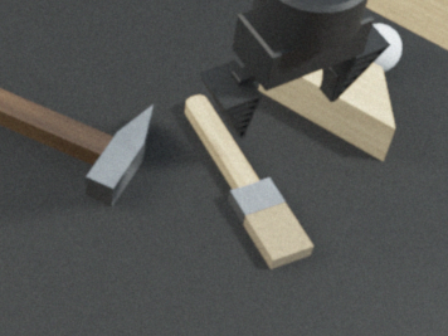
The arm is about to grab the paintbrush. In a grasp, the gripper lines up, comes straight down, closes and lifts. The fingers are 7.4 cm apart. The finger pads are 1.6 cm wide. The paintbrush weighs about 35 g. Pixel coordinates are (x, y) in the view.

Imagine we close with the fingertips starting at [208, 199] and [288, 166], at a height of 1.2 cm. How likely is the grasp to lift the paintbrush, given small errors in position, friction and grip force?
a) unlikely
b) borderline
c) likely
b
